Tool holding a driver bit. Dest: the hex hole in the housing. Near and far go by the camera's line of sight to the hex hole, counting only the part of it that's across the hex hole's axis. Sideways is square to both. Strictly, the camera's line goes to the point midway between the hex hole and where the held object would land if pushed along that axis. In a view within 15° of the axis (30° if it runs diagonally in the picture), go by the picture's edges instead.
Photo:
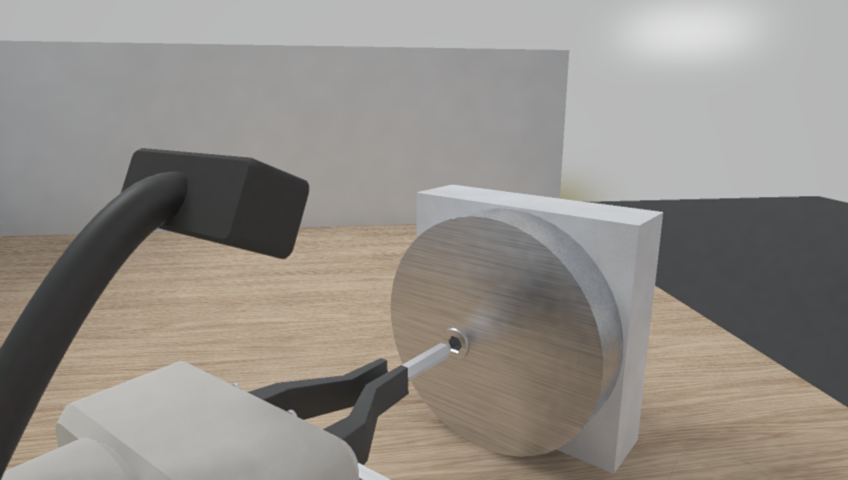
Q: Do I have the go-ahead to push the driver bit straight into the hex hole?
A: Not yet. Turn the driver bit 2° clockwise, as seen from its rear end. Then push it straight in.
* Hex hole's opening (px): (454, 344)
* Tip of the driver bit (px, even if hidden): (444, 350)
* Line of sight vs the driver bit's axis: 44°
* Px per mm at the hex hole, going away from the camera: 1.3
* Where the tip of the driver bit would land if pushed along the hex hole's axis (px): (454, 344)
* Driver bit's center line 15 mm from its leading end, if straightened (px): (427, 360)
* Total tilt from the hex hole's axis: 0°
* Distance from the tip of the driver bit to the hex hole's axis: 0 mm
